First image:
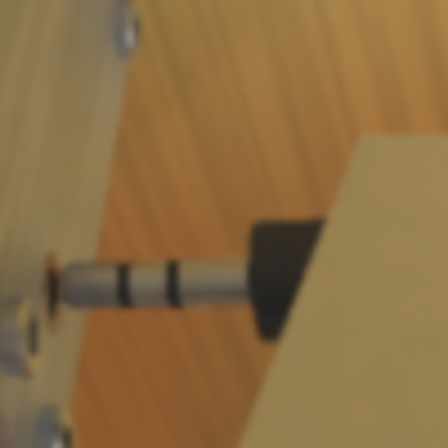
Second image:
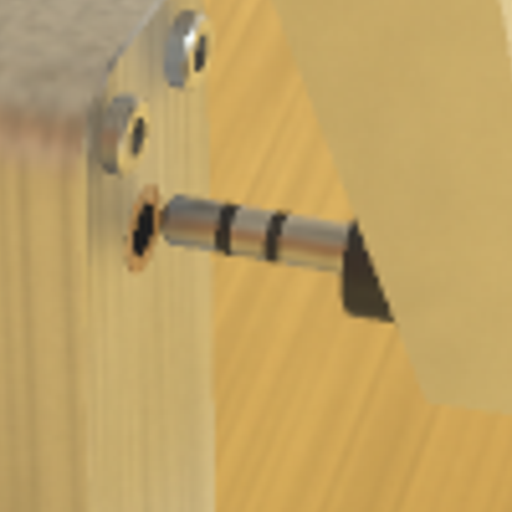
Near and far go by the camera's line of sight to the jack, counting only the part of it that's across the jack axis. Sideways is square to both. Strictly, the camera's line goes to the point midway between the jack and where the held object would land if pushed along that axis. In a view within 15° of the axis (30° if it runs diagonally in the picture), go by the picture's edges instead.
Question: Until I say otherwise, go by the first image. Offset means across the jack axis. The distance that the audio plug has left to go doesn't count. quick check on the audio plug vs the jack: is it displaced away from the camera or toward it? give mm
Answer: toward the camera, 1.2 mm

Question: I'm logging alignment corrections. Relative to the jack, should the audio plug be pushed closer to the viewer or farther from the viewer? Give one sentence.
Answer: It should be pushed farther from the viewer.
